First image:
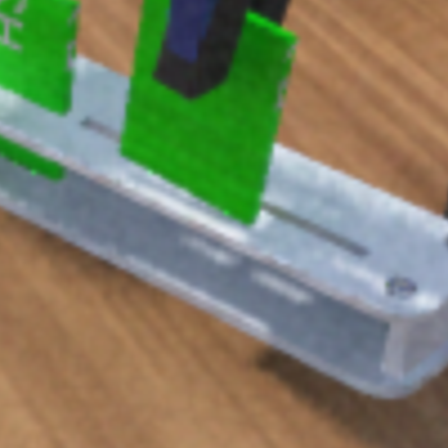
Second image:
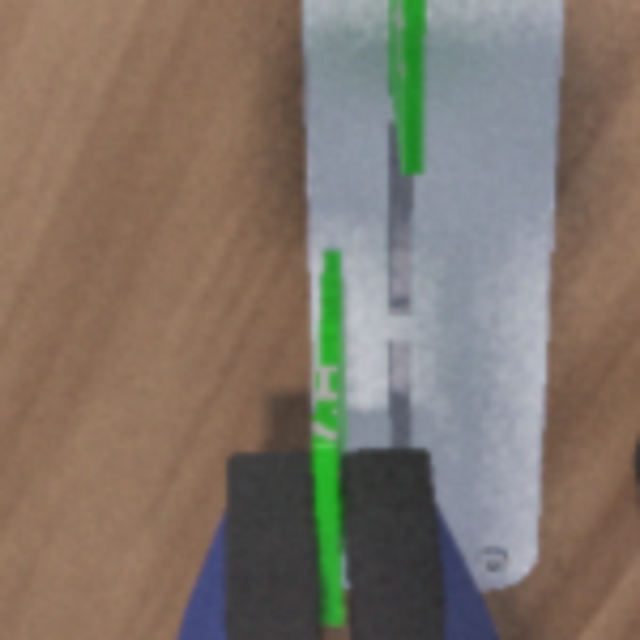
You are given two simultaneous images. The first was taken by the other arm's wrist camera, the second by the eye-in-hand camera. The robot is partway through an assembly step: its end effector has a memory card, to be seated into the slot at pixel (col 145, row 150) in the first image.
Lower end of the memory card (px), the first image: x=186, y=188
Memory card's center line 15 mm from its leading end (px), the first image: x=202, y=104
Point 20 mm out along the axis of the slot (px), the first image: x=159, y=34
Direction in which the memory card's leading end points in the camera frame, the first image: [-0.08, 0.77, 0.64]
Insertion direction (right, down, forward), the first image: [-0.05, 0.82, 0.57]
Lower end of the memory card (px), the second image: x=335, y=334
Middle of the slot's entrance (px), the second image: x=400, y=221
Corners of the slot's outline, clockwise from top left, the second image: x=388, y=122, x=413, y=121, x=412, y=314, x=388, y=315
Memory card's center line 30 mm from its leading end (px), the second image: x=329, y=524
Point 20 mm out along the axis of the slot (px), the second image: x=413, y=319
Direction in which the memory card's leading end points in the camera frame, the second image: [0.08, -0.52, 0.85]
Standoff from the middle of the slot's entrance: 2.3 mm
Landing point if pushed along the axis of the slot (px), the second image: x=334, y=323
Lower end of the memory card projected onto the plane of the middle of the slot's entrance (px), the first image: x=184, y=201
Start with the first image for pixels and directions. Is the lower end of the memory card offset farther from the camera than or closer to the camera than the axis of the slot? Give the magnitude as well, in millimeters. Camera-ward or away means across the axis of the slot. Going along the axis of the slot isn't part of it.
Closer, 13.5 mm
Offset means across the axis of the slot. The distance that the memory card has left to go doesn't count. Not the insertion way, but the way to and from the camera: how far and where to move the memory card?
13.5 mm farther from the camera
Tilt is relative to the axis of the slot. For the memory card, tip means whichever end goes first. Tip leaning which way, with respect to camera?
Away from the camera.
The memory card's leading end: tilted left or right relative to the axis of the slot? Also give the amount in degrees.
Left, 2.4°
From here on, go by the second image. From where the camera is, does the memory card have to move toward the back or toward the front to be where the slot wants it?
front
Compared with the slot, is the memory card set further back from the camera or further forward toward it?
Further back
